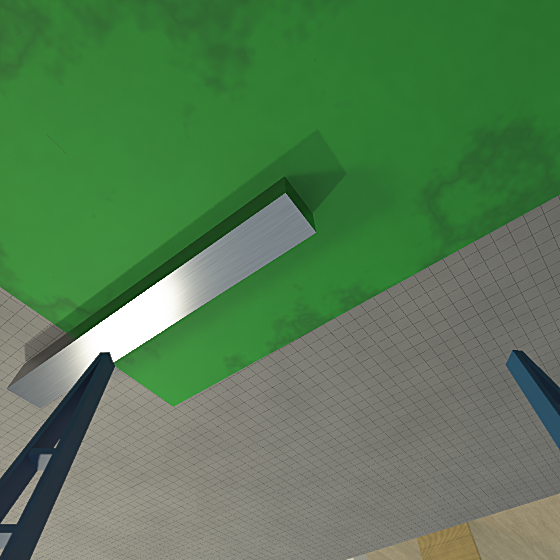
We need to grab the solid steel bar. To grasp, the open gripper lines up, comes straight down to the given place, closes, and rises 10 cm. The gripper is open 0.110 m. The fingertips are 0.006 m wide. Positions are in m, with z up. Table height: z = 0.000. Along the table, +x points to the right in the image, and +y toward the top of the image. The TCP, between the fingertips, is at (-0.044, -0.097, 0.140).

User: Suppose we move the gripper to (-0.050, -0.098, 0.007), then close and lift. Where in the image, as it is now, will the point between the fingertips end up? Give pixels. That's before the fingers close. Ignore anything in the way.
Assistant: (283, 183)

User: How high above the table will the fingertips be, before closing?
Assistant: 0.007 m

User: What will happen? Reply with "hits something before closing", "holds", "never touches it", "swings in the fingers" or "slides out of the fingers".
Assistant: slides out of the fingers

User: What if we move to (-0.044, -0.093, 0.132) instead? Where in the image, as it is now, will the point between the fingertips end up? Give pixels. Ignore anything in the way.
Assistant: (310, 327)

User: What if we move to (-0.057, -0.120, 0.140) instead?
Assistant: (264, 410)

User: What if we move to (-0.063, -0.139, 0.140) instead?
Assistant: (249, 445)

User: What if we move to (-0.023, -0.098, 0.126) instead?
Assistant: (374, 324)

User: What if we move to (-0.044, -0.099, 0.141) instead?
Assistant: (311, 365)

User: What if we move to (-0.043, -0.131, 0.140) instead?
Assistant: (310, 430)

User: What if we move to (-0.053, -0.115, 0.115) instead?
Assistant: (278, 343)

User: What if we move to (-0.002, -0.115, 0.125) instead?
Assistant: (432, 362)
